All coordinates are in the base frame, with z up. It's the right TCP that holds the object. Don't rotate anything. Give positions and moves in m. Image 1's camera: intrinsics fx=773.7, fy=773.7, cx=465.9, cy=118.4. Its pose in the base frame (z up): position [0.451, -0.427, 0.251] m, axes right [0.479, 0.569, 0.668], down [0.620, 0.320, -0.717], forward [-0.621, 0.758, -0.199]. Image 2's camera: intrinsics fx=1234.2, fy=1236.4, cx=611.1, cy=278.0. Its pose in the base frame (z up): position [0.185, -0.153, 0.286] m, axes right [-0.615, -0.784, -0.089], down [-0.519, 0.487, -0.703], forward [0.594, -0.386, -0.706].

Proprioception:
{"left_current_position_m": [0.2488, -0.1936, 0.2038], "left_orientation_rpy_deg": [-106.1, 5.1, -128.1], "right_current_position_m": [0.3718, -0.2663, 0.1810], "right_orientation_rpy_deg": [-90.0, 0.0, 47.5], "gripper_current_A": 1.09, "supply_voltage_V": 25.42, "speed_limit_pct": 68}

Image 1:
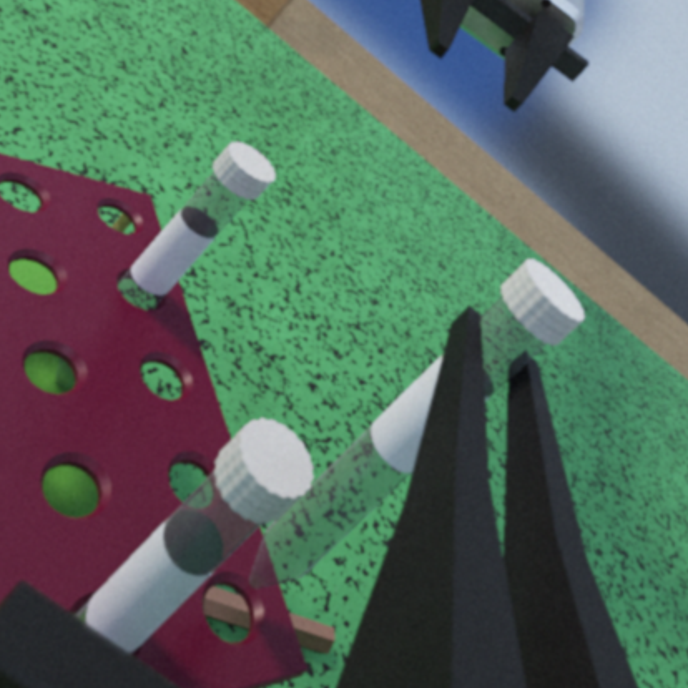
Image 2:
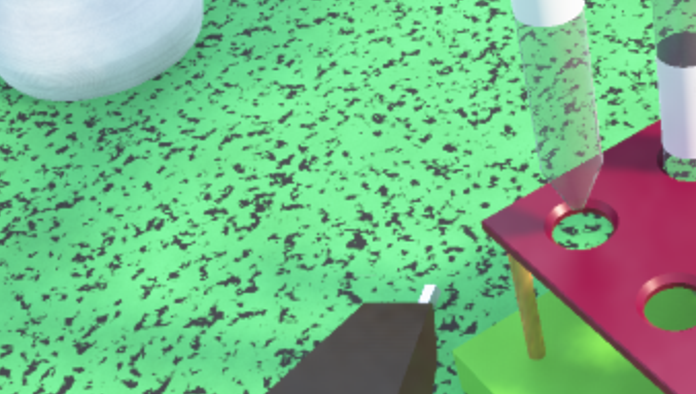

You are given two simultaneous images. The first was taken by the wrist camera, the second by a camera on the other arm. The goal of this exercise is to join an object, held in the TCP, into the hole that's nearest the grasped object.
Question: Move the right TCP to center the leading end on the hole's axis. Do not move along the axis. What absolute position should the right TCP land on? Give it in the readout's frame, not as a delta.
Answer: [0.3735, -0.2677, 0.1810]
